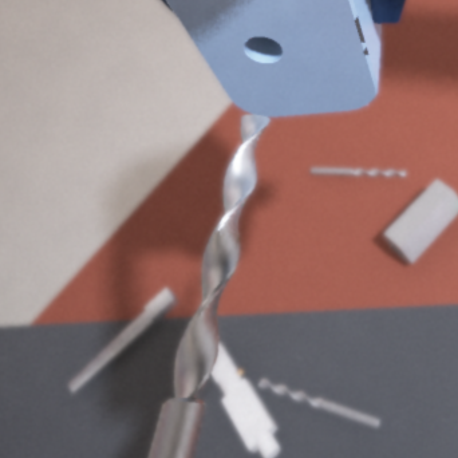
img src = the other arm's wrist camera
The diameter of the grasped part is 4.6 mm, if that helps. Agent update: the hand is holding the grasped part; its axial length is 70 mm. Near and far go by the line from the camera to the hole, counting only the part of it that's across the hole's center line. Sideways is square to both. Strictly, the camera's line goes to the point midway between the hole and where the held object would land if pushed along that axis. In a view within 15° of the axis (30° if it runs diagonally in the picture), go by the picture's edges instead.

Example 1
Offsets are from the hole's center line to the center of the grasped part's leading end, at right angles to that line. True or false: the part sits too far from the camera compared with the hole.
True
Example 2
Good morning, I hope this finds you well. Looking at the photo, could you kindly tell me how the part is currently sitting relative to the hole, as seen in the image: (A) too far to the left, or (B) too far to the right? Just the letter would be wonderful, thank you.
B
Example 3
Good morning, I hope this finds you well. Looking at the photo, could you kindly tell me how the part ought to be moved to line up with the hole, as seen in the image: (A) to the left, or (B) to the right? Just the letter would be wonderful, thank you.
A
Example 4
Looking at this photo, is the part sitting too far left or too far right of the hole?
It's sitting too far right.
